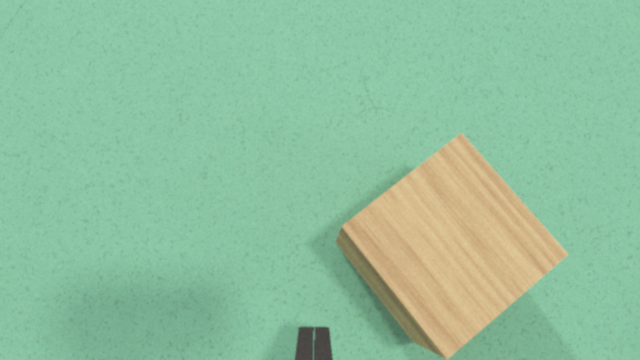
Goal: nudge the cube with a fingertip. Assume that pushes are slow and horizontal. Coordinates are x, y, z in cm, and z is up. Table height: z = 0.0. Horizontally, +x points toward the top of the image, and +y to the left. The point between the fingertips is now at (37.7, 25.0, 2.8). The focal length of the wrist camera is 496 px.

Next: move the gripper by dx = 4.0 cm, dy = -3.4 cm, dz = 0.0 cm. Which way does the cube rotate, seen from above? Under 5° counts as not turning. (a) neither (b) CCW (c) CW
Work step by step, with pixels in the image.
The push goes from (314, 334) to (409, 217).
In the image, it goes mostly up.
The center of mass is at (435, 247).
The push's line passes left of the center of mass.
Pushing up, left of the center of mass, turns it clockwise.
Answer: c

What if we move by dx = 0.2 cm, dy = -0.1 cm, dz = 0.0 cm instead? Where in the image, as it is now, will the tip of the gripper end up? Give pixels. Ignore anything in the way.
(316, 327)

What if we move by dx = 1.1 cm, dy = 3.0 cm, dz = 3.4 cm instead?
(205, 304)
